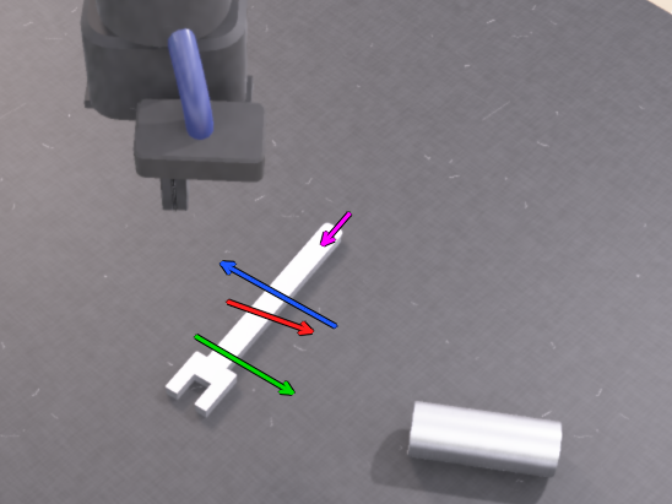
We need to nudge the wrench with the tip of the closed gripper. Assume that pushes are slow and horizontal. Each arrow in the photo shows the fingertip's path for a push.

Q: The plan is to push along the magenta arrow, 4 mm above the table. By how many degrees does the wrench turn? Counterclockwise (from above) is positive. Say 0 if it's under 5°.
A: 0
